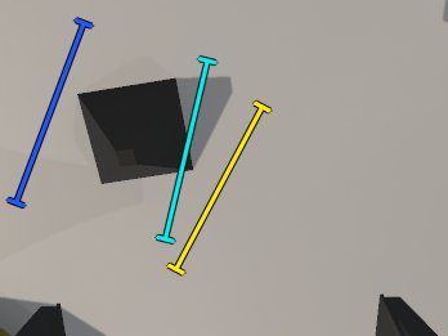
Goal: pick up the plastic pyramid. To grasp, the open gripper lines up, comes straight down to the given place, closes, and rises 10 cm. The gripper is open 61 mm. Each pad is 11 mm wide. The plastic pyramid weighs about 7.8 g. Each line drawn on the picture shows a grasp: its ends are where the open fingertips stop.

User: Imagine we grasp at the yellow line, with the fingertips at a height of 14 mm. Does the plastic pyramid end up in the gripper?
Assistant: No
